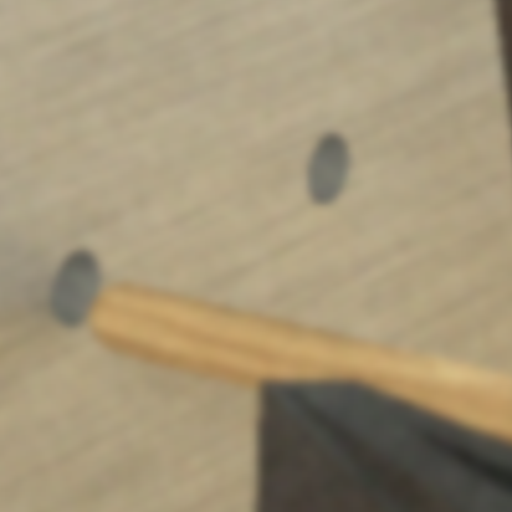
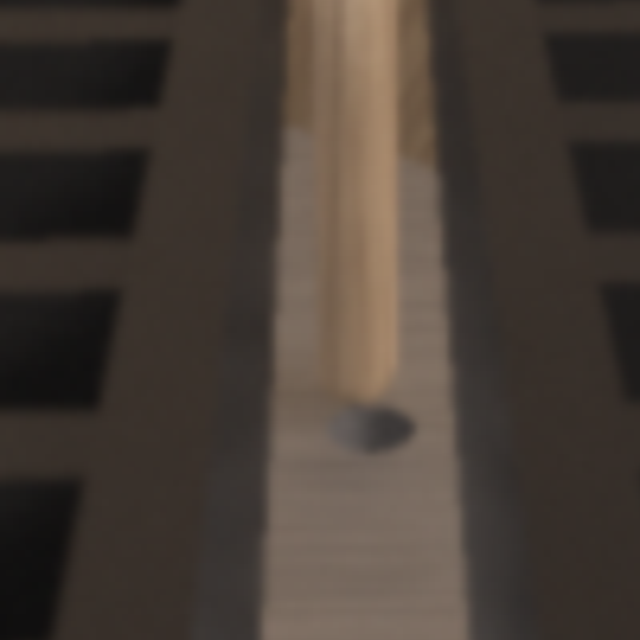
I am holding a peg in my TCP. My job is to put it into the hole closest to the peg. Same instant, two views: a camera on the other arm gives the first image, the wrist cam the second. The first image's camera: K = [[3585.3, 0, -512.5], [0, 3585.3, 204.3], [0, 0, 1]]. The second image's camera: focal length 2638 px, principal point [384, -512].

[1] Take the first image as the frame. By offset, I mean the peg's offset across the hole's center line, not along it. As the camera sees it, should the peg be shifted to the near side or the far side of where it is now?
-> the near side
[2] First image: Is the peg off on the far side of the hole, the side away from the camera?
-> Yes
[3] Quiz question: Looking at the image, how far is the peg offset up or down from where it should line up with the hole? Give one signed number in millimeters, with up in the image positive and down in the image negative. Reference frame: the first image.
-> -1.2 mm
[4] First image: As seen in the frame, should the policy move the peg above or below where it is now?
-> Above
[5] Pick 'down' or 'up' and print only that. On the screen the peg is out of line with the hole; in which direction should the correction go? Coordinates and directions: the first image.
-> up
